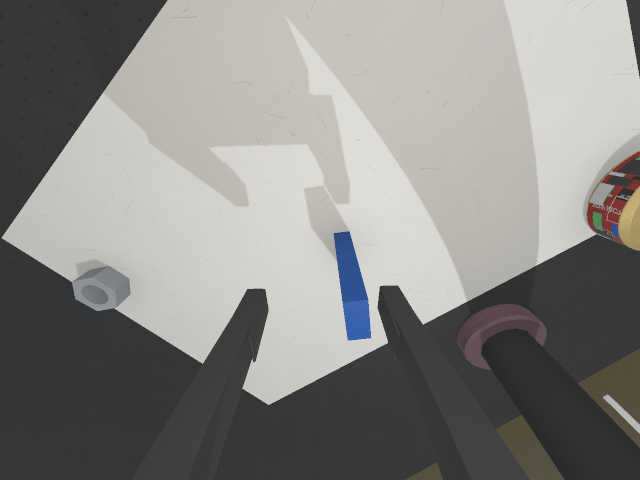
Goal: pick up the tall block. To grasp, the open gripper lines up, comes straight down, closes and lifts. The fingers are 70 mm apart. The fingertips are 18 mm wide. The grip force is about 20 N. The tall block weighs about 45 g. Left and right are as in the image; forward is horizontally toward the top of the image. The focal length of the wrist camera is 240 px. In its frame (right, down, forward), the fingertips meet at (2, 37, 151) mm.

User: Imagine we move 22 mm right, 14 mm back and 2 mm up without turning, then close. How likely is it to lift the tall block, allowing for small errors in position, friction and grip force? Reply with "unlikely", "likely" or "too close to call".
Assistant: likely
